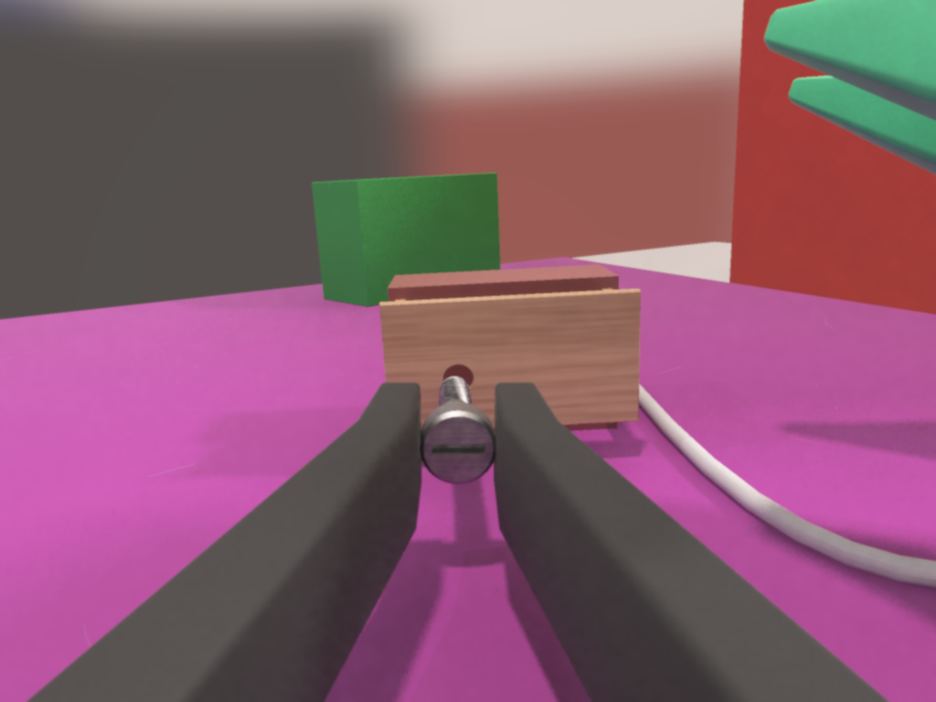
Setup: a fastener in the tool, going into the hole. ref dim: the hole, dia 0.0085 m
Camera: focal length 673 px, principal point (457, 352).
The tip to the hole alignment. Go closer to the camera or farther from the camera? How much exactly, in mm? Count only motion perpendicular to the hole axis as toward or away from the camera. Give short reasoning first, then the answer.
Tip at (454, 390), hole at (458, 379)
Gap along the axis ≈ 9.4 mm
Pushed straight in, it lands at (454, 380)
Its miss has a component of 0.9 px farther from the camera
Scale that way ≈ 3.52 px/mm
Offset = 0.9 / 3.52 = 0.3 mm
=> 0.3 mm closer
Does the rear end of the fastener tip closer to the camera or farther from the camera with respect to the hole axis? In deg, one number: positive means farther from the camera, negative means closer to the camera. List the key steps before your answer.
Tip at (454, 390)
30 mm back along its center line: (456, 427)
If it were straight, that would be at (454, 433)
The difference has a component of 6.0 px closer to the camera
At about 4.36 px/mm, that's 6.0 / 4.36 = 1.4 mm
Its rear end leans asin(1.4 / 30) = 3° that way, so its tip points farther from the camera
=> -3
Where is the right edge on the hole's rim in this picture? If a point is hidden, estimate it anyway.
(473, 378)
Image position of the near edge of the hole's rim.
(458, 364)
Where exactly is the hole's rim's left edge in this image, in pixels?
(442, 379)
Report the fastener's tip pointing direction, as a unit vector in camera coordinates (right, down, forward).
[-0.02, -0.21, 0.98]
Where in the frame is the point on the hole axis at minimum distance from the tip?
(458, 389)
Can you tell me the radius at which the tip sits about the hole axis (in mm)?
1.1
